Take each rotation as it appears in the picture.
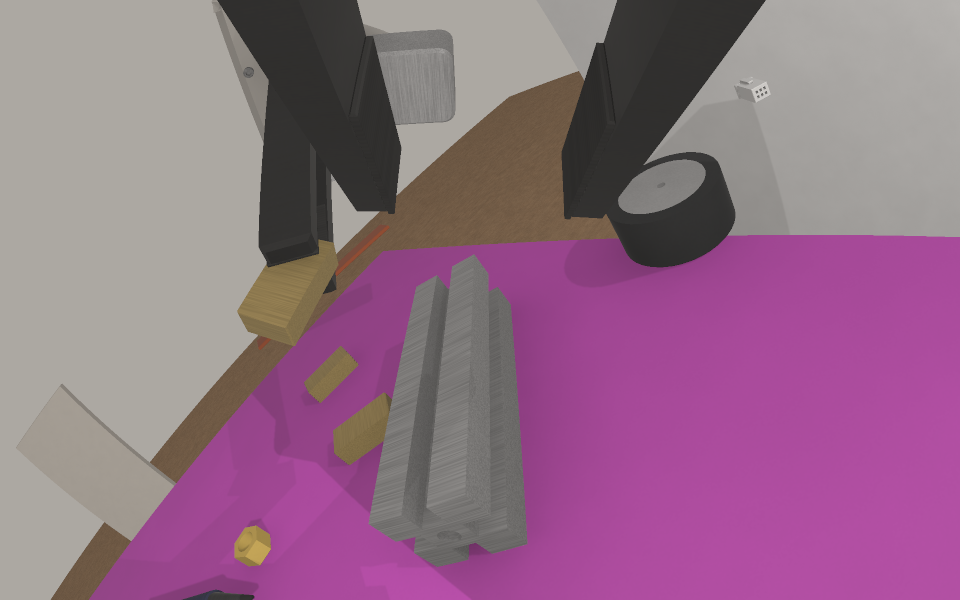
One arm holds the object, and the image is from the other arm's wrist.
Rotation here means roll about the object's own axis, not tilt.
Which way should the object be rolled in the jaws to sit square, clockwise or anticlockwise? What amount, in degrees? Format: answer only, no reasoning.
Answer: anticlockwise, 6.0°
